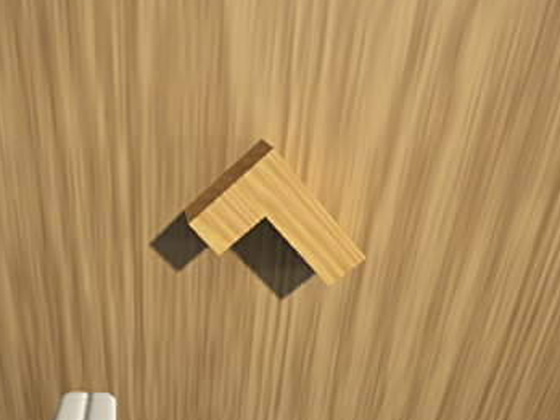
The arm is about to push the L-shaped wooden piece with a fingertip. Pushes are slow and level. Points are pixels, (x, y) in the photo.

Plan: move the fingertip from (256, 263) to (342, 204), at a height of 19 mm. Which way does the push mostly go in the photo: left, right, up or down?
right

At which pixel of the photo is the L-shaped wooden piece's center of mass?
(275, 213)

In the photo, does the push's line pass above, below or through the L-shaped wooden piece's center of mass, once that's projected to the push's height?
Below it

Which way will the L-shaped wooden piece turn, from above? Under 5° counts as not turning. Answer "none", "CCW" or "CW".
CCW
